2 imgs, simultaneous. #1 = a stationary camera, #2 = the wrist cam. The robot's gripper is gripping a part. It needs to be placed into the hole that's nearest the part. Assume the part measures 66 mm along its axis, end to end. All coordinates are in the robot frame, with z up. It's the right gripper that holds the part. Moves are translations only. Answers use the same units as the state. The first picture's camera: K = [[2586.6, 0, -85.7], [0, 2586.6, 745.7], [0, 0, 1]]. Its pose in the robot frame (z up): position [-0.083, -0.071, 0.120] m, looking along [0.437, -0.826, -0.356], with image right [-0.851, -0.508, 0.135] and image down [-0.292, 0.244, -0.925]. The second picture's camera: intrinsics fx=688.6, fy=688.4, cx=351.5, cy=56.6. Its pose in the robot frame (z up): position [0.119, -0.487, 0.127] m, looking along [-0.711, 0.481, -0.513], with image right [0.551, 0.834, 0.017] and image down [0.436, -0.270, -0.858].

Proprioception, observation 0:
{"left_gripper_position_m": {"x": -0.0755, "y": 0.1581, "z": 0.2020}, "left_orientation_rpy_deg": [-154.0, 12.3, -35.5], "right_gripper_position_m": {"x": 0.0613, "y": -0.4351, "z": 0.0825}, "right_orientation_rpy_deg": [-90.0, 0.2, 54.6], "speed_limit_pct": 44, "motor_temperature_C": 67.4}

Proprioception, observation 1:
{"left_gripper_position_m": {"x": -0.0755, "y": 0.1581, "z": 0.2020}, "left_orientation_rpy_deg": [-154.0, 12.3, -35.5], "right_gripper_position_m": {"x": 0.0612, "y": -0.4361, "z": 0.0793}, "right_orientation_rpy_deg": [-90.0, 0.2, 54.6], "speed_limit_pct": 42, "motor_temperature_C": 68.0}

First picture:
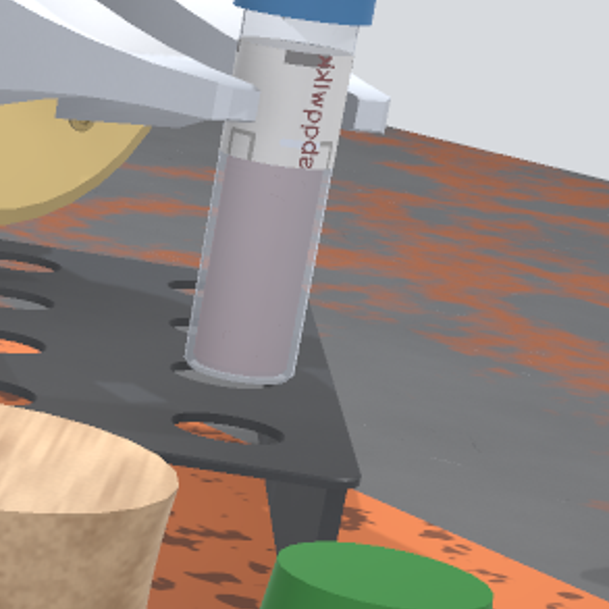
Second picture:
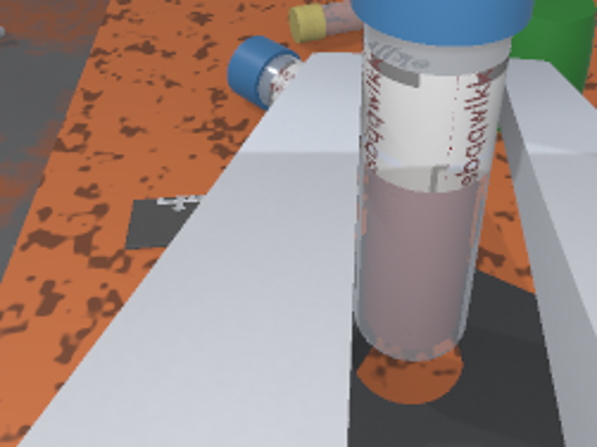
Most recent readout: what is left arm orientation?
[-154.0, 12.3, -35.5]
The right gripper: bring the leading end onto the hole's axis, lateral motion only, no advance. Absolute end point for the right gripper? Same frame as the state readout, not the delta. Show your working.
Now at {"x": 0.0612, "y": -0.4361, "z": 0.0793}
Move by {"x": -0.0002, "y": 0.0002, "z": 0.0000}
x: 0.0612 - 0.0002 = 0.0610
y: -0.4361 + 0.0002 = -0.4359
z: 0.0793 + 0.0000 = 0.0793
Answer: {"x": 0.0610, "y": -0.4359, "z": 0.0793}
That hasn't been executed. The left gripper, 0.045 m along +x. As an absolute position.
{"x": -0.0305, "y": 0.1581, "z": 0.2020}
